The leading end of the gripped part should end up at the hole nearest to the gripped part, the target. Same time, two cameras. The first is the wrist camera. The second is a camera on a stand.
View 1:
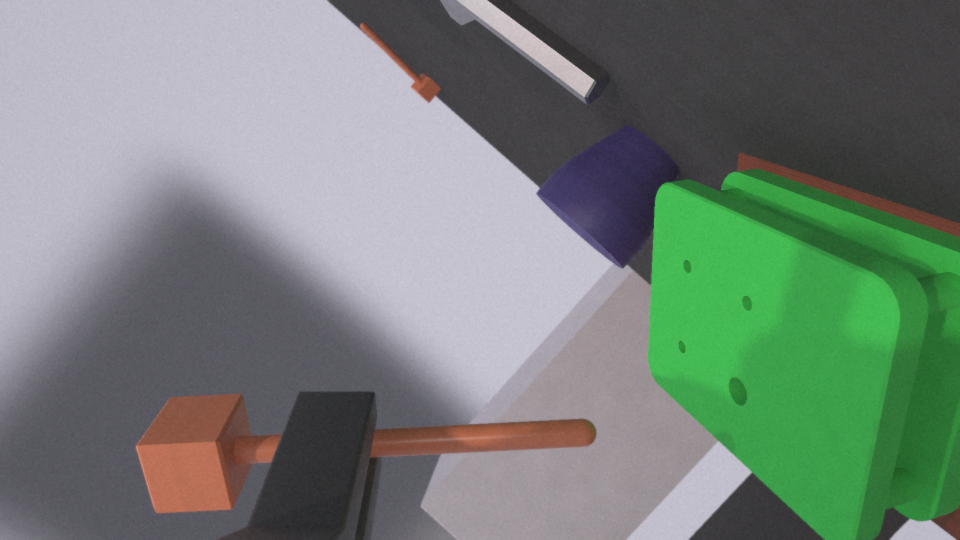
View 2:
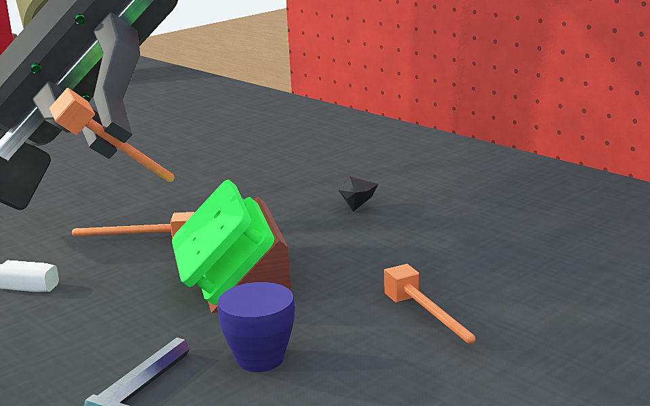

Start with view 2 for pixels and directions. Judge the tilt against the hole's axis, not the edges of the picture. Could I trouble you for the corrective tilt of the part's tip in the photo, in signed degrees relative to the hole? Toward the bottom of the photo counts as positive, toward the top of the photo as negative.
+3.8°
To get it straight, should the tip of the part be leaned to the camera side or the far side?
Lean it 16.9° to the camera side.
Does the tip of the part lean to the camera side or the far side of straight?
It leans to the far side, by 16.9°.
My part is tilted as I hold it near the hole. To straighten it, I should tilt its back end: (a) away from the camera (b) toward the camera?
a
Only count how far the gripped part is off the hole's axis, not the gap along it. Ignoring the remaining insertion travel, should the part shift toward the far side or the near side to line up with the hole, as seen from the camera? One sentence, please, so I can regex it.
It should shift toward the near side.
